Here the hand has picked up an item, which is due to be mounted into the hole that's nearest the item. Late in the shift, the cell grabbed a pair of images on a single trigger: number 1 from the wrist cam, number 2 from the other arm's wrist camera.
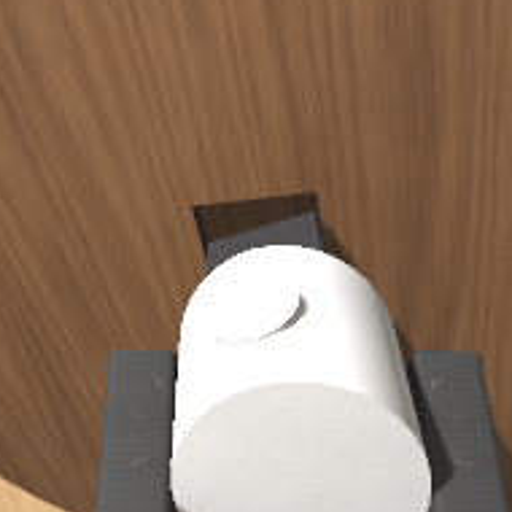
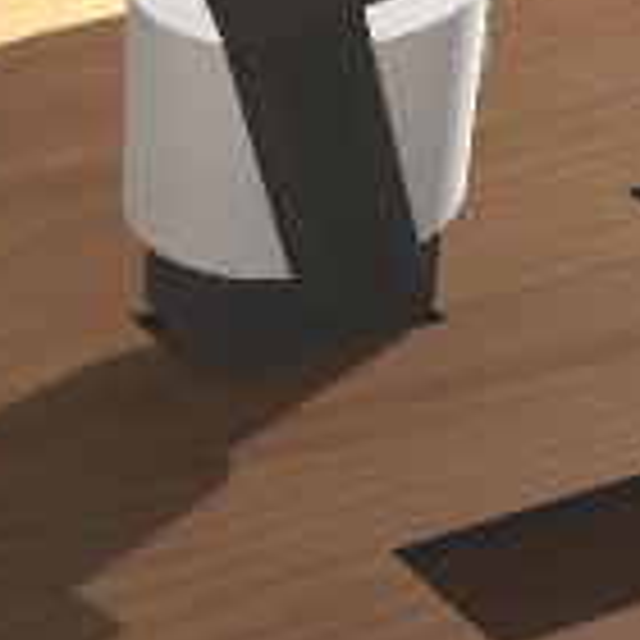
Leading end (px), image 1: (283, 295)
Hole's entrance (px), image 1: (270, 283)
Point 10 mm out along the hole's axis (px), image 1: (260, 317)
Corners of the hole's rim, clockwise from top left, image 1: (191, 206), (316, 191), (339, 351), (233, 356)
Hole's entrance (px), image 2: (288, 318)
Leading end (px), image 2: (288, 311)
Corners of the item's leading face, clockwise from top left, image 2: (151, 308), (344, 242), (424, 314), (227, 385)
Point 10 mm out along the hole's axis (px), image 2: (285, 243)
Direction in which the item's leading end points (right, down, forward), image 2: [-0.04, 0.77, 0.64]
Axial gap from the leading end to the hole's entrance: 2 mm
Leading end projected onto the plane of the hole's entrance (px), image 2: (289, 328)
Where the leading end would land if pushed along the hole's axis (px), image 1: (285, 288)
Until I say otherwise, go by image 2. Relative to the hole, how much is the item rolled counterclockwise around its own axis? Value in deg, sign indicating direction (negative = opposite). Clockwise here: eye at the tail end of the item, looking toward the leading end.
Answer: 6
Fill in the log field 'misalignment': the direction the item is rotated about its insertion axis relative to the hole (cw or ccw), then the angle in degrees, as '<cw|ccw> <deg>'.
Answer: ccw 6
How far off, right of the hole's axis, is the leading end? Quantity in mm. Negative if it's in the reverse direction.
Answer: 0
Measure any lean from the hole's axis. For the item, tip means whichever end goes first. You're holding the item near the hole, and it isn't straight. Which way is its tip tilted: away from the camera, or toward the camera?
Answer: away
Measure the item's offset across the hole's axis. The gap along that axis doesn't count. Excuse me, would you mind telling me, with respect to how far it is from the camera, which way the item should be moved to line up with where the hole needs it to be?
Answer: Farther from the camera
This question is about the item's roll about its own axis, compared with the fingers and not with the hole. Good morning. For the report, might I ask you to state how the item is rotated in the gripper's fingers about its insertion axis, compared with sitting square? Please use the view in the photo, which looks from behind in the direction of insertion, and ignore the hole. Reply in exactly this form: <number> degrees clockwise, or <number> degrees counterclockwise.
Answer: 19 degrees counterclockwise
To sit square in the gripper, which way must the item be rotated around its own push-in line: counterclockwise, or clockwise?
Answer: It must be rotated clockwise, by 19 degrees.
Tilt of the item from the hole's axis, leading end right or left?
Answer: Left
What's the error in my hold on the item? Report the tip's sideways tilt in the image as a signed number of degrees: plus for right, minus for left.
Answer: -5°
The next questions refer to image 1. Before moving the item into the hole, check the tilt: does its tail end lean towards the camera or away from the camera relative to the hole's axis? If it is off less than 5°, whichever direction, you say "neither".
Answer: neither
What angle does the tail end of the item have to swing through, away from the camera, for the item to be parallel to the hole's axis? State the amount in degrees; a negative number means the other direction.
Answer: 4
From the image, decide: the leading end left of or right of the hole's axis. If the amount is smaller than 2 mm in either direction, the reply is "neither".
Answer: Right
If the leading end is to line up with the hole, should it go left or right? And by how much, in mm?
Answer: Left, 3 mm
